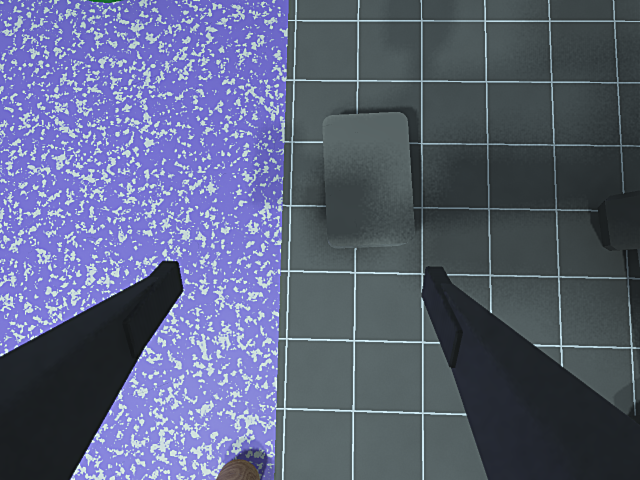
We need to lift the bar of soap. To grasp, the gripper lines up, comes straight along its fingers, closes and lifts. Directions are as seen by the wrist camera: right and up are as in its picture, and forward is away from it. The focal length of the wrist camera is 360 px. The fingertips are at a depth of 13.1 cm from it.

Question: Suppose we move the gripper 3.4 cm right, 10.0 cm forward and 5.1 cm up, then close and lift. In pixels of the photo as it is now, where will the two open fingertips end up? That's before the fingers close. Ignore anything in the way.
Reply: (293, 181) and (431, 183)

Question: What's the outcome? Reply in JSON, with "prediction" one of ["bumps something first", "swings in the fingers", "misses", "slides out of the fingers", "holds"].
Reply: {"prediction": "holds"}
